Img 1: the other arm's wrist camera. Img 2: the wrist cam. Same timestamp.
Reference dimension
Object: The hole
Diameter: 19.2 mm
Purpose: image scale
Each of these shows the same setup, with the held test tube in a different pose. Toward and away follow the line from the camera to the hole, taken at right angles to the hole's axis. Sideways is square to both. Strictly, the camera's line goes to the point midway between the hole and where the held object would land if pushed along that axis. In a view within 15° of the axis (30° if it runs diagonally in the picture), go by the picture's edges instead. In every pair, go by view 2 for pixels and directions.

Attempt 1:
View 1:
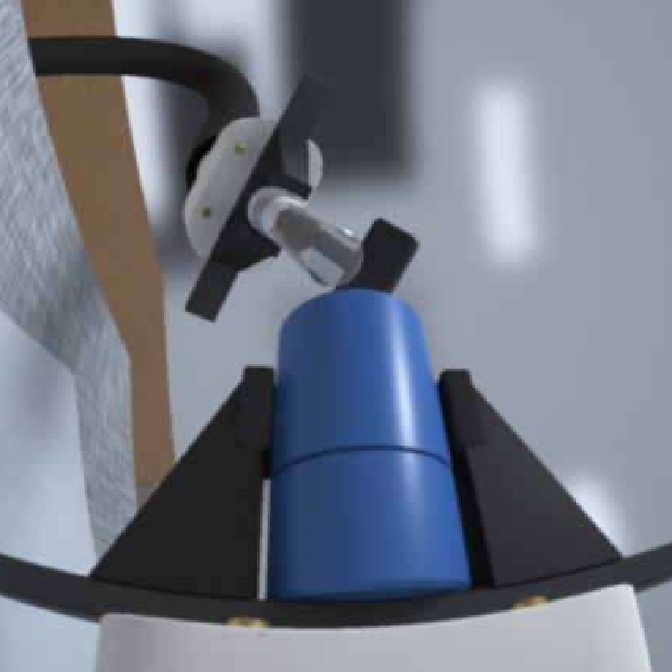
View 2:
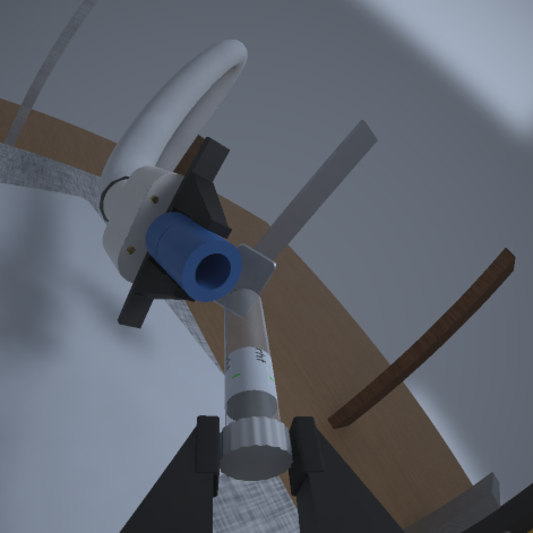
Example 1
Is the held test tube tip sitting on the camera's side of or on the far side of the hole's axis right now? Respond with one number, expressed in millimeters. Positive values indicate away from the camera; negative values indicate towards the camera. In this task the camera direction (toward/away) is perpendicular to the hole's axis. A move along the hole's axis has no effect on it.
2.1
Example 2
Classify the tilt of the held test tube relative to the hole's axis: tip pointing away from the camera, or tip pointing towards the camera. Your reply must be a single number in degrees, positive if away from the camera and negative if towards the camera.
19

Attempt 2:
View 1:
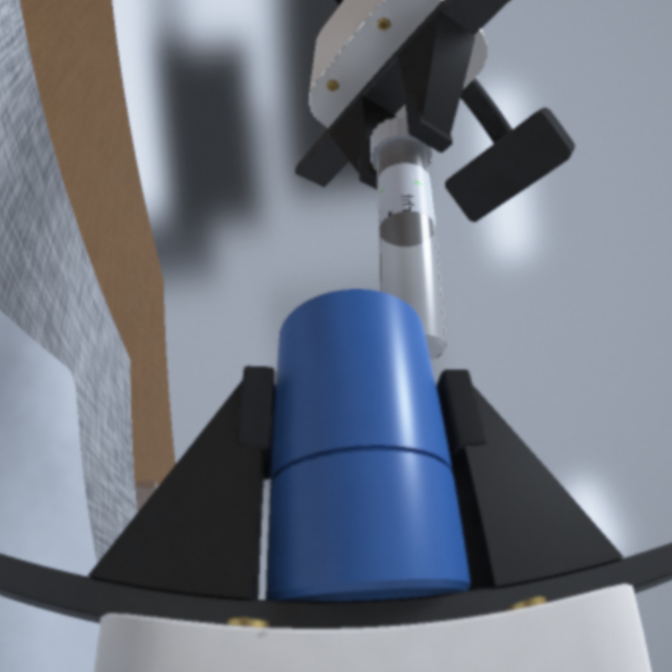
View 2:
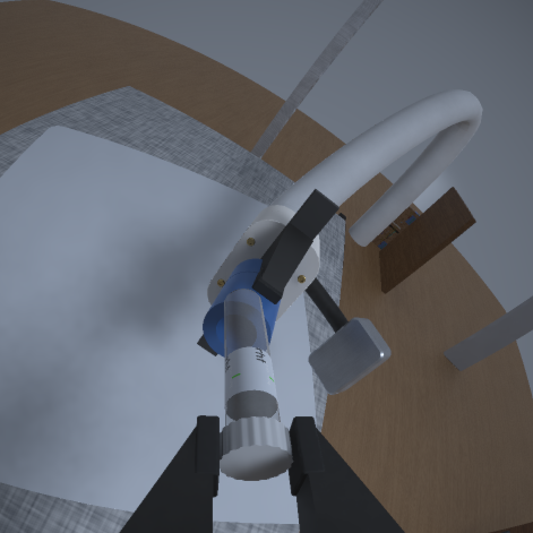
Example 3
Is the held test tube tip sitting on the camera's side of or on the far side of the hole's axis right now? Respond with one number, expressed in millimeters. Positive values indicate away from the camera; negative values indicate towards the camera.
-16.8
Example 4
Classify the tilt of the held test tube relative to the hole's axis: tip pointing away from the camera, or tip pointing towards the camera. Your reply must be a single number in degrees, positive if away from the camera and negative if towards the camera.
-1

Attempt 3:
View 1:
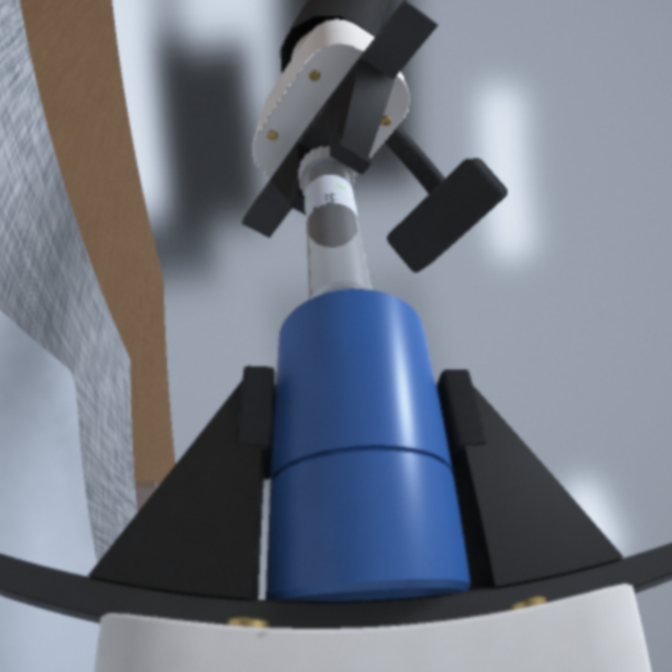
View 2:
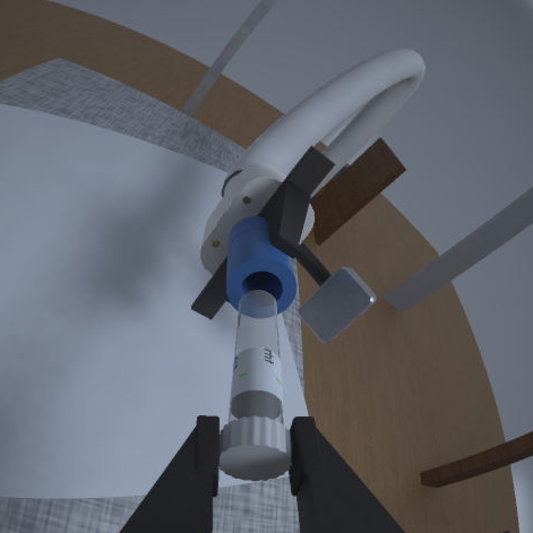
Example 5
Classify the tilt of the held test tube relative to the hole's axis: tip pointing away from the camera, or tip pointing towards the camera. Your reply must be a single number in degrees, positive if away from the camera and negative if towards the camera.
1

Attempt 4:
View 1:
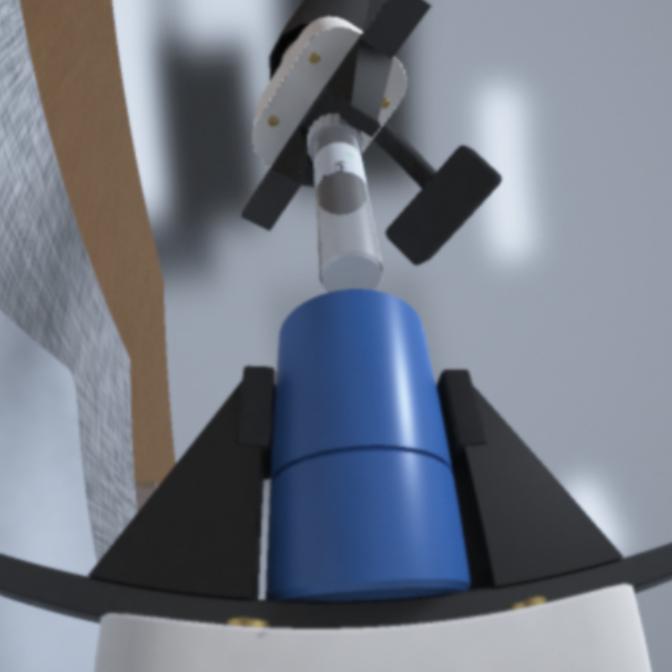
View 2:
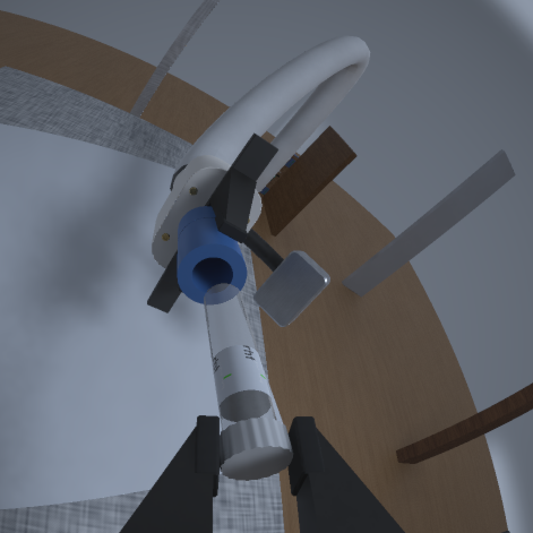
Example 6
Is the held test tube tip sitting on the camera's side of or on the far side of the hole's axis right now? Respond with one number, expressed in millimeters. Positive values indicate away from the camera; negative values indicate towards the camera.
1.0
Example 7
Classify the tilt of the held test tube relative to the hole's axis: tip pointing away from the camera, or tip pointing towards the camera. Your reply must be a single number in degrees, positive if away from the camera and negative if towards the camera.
-2

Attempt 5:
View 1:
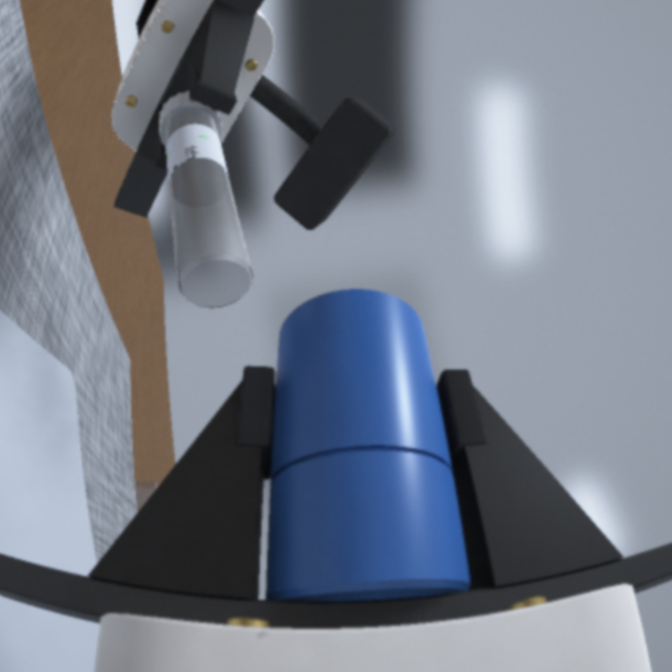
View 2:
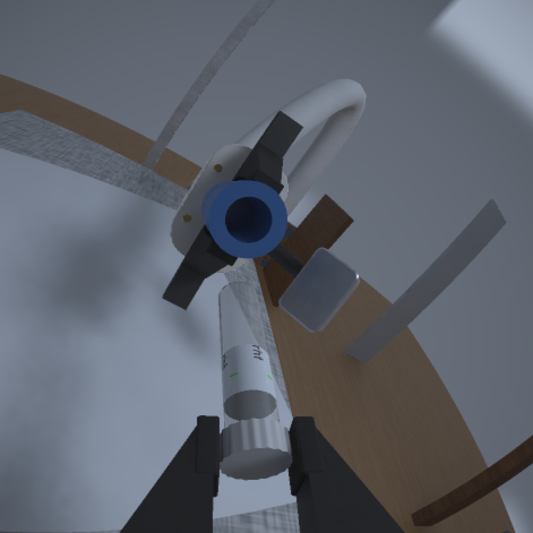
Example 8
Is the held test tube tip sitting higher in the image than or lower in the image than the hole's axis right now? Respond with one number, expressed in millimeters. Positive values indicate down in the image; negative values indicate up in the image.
31.4
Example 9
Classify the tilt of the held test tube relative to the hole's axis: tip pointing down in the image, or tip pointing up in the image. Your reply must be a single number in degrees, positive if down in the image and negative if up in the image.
-17

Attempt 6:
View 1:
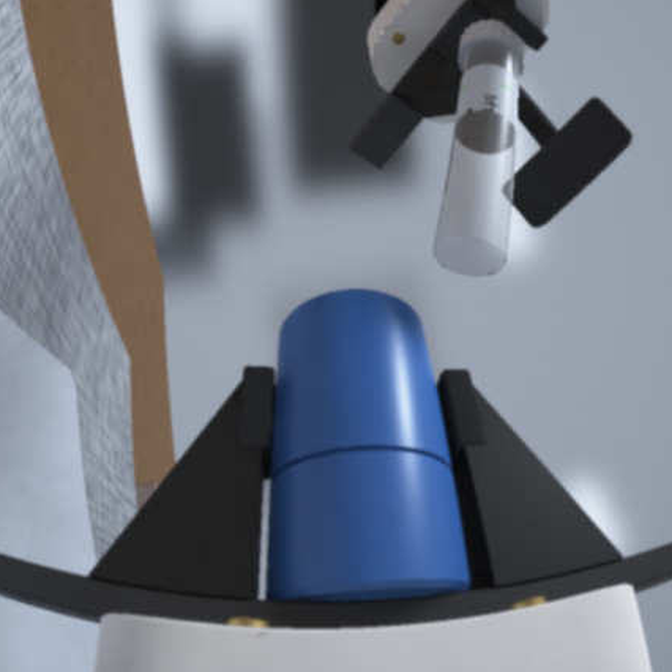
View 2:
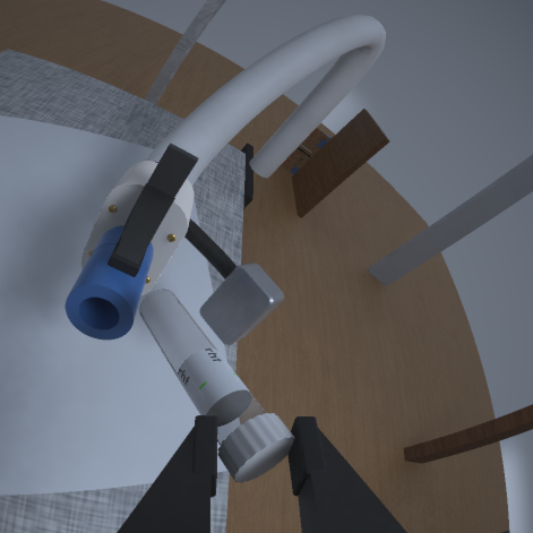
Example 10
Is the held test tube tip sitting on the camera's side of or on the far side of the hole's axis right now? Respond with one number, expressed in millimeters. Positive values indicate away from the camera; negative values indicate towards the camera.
-20.4
